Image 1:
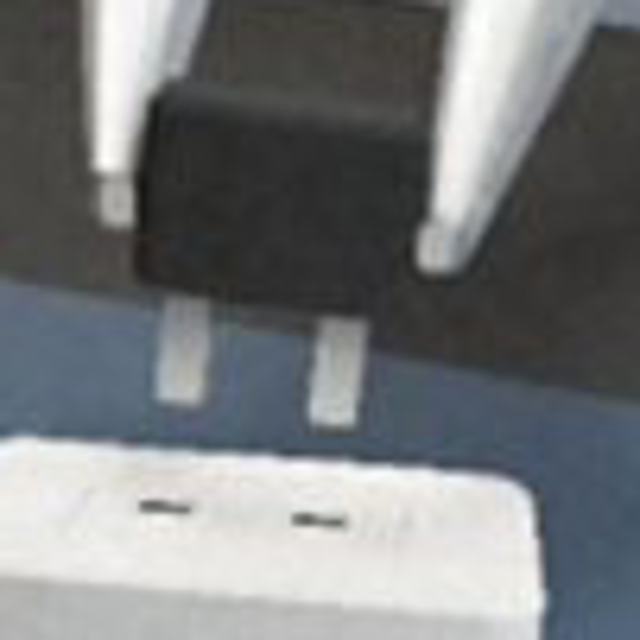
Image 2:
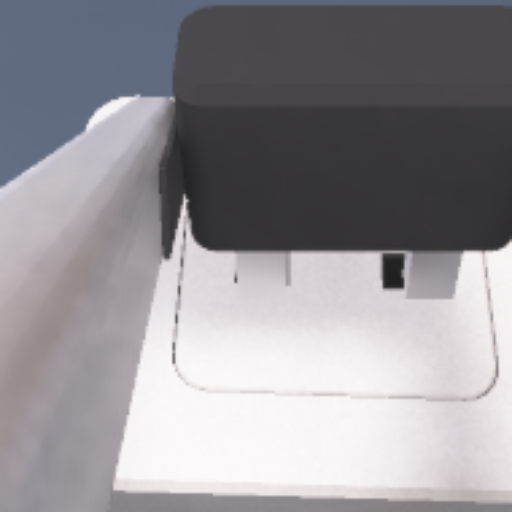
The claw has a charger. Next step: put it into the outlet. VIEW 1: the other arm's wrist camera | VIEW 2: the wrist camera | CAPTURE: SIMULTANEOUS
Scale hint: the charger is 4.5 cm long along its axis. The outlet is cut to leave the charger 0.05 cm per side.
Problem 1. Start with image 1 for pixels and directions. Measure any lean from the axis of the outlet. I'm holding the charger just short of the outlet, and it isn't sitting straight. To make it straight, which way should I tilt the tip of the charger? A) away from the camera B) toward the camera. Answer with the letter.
B
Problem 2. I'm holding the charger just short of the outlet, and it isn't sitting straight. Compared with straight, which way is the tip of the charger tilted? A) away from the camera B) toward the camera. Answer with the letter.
A
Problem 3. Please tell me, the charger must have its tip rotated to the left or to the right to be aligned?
To the right.
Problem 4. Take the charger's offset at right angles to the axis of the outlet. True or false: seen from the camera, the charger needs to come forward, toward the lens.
True
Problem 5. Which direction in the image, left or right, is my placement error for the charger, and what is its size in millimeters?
Right, 1.1 mm
